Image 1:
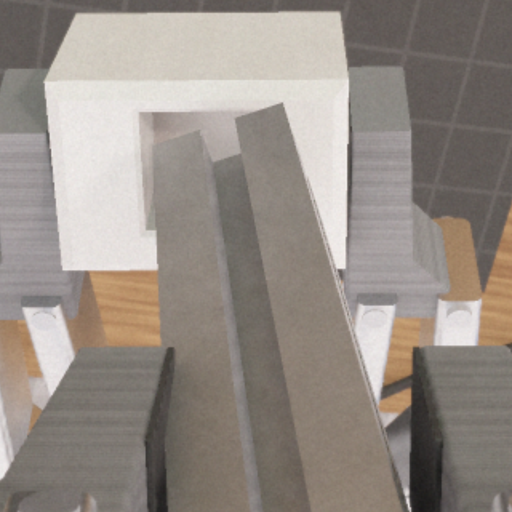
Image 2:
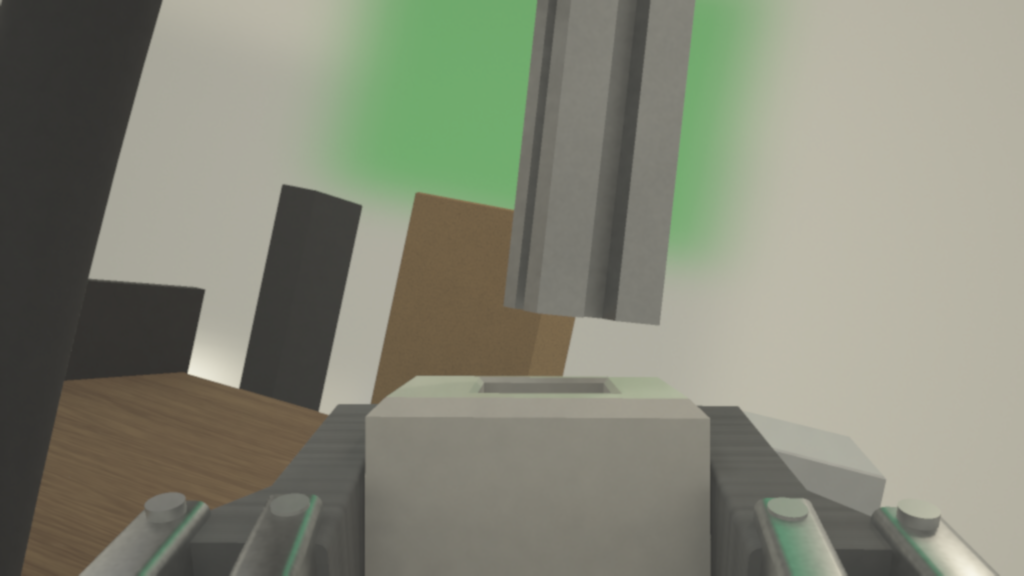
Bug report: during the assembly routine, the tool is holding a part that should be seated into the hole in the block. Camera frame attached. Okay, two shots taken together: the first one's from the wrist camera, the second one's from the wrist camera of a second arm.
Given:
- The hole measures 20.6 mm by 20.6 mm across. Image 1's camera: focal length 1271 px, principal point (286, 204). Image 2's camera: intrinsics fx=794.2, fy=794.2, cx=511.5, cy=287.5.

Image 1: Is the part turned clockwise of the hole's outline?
No.
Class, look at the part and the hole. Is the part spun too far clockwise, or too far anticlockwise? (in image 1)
anticlockwise
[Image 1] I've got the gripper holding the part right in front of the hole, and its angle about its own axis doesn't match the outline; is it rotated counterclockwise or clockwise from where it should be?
It's rotated 17° counterclockwise from where it should be.
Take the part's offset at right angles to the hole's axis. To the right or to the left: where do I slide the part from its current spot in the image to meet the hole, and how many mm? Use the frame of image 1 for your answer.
To the left, 5.0 mm
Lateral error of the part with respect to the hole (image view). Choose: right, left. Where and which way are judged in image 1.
Right
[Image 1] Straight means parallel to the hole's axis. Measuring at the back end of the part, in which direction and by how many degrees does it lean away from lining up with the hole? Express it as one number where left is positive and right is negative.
-6°
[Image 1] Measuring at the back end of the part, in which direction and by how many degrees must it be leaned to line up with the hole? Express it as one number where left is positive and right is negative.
+6°
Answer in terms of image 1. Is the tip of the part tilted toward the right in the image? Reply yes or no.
no
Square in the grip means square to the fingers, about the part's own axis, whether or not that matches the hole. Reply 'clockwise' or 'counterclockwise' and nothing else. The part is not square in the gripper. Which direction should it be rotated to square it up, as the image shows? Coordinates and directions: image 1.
clockwise
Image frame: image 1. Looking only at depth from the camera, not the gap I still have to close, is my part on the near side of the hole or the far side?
It's on the near side.
